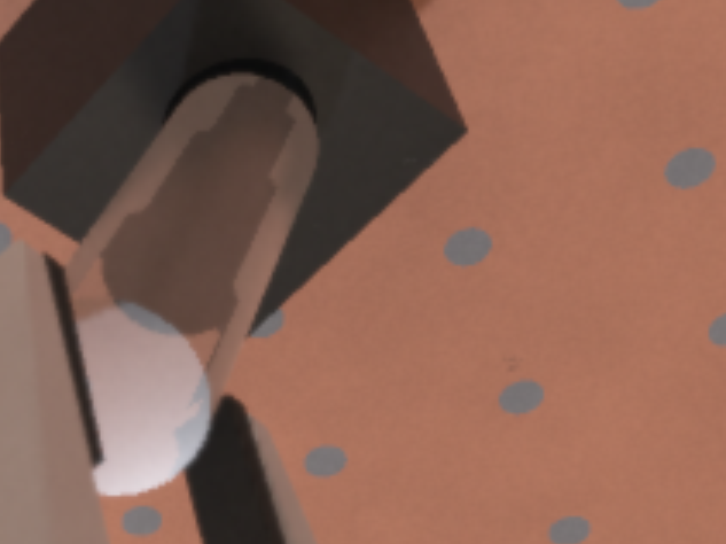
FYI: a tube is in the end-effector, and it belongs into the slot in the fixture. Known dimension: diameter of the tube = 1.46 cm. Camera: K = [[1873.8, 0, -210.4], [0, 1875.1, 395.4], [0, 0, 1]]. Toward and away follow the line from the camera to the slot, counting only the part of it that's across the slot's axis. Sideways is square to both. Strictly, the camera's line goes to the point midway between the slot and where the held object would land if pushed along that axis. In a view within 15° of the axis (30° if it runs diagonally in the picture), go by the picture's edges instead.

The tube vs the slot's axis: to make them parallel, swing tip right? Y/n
No
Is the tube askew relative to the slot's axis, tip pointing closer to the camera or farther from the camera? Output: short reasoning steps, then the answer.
Tip at (242, 145)
50 mm back along its center line: (144, 321)
If it were straight, that would be at (329, 483)
The difference has a component of 167.1 px closer to the camera
At about 10.07 px/mm, that's 167.1 / 10.07 = 16.6 mm
Its rear end leans asin(16.6 / 50) = 19° that way, so its tip points farther from the camera
=> Farther
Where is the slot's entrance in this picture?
(238, 125)
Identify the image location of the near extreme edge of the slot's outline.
(222, 61)
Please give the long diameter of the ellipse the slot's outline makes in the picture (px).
157
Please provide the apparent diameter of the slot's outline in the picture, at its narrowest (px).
128
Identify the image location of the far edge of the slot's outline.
(254, 186)
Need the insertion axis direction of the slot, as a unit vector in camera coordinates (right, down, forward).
[0.05, -0.63, 0.78]
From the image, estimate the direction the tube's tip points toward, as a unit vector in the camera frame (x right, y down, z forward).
[0.35, -0.38, 0.85]
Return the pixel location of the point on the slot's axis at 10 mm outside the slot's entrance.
(252, 179)
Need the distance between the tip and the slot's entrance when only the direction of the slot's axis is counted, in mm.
3.7
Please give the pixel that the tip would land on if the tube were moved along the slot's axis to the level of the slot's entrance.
(237, 125)
